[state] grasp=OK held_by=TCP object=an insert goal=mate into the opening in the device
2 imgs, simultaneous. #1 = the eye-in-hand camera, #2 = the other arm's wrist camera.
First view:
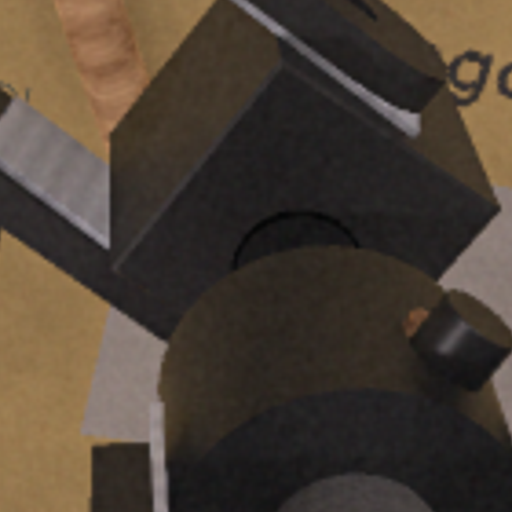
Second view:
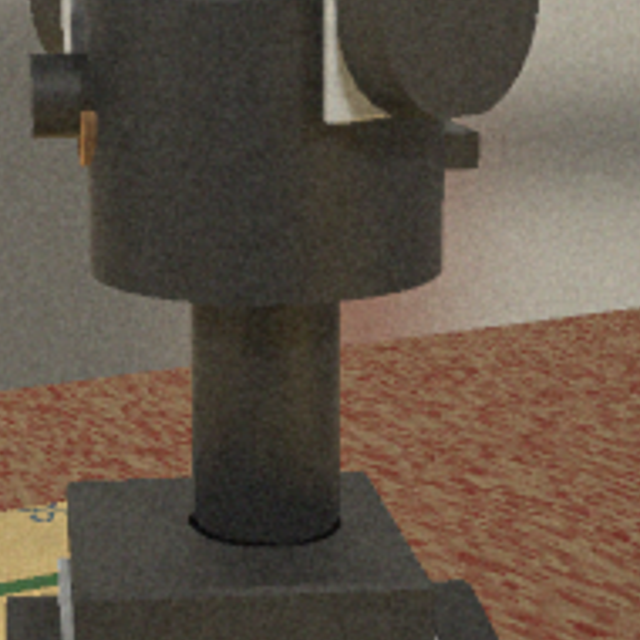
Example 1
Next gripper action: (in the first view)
It's lined up and straight, so guide it straight in.
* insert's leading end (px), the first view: [297, 270]
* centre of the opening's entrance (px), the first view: [297, 268]
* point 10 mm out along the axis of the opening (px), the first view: [309, 328]
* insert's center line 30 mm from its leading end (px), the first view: [337, 475]
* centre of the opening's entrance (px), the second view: [264, 520]
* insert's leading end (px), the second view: [265, 517]
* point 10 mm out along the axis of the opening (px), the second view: [264, 389]
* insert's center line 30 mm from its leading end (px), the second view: [263, 111]
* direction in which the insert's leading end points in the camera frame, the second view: [0.03, 0.98, 0.21]
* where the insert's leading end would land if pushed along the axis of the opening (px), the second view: [265, 519]
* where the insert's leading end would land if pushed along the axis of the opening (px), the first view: [297, 269]
